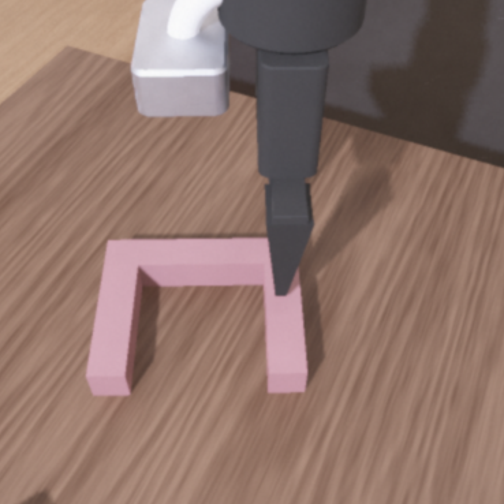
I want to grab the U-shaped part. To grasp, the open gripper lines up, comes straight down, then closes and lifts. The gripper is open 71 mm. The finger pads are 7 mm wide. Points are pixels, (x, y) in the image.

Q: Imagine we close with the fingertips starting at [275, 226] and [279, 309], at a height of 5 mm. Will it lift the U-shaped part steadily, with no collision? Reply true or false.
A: false
